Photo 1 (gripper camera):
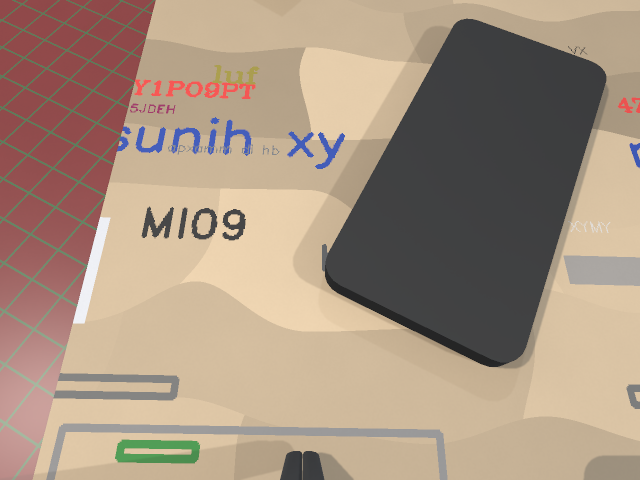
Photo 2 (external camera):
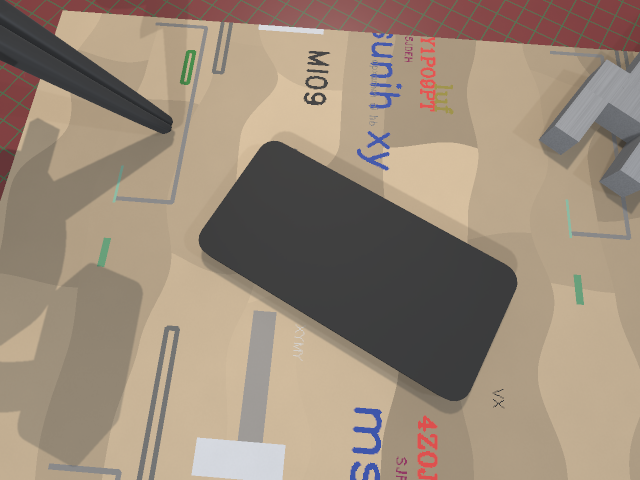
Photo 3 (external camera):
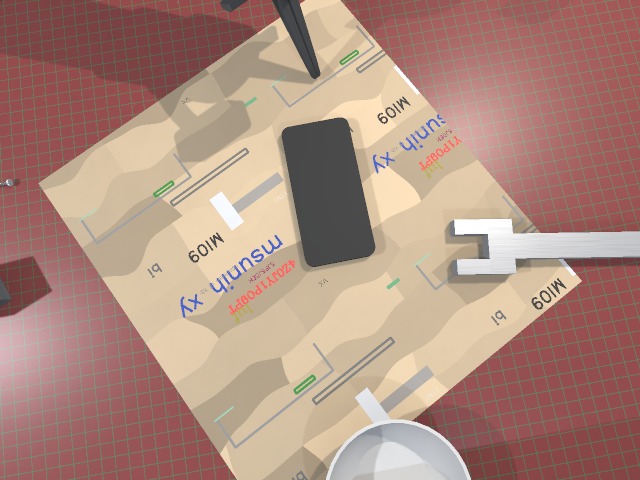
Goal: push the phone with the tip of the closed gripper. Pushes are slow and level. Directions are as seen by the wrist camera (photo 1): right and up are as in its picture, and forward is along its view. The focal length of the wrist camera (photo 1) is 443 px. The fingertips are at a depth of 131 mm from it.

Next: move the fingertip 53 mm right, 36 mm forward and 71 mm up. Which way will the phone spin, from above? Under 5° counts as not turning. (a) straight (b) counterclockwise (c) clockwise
a
